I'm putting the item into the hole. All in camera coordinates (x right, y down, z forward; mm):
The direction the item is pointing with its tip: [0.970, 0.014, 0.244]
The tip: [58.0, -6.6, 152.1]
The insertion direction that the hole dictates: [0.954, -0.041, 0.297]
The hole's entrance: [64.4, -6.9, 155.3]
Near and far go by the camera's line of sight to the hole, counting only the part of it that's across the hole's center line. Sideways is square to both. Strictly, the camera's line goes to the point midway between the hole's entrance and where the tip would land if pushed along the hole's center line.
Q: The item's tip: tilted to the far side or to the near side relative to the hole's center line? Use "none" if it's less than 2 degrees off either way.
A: Near side
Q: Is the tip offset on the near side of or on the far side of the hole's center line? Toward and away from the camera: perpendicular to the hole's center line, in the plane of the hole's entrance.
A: Near side
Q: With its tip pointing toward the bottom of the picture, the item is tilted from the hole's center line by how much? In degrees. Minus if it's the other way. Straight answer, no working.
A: 3
